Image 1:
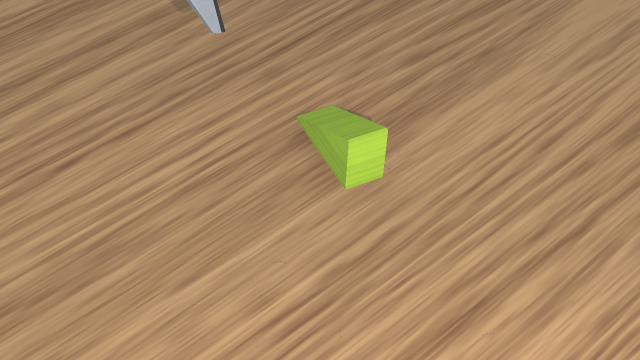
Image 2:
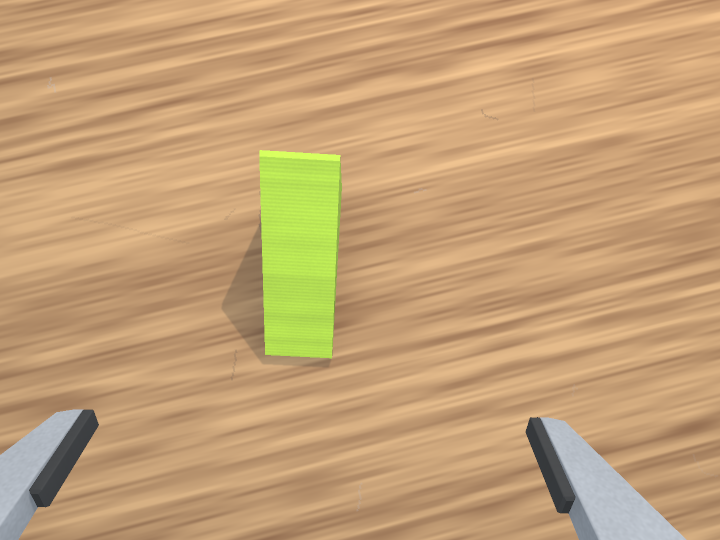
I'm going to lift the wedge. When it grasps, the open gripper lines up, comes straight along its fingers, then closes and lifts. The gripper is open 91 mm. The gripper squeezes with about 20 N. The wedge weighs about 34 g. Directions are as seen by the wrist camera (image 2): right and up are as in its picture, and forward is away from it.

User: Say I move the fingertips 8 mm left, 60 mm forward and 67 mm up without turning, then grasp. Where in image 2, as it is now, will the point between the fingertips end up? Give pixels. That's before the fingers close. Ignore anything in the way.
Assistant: (309, 168)

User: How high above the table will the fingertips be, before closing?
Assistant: 27 mm

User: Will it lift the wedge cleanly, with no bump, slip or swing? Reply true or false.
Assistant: true
